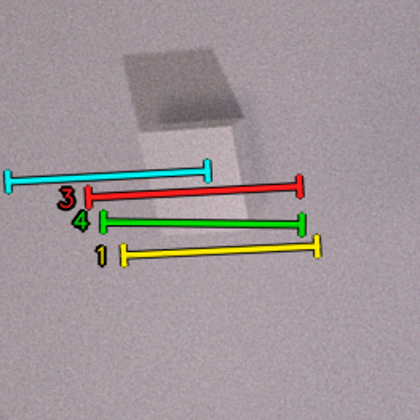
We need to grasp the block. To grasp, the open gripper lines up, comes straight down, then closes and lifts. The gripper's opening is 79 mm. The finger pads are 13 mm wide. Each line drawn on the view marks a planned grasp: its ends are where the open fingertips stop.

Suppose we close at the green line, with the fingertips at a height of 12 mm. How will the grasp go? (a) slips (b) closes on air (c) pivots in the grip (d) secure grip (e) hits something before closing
d
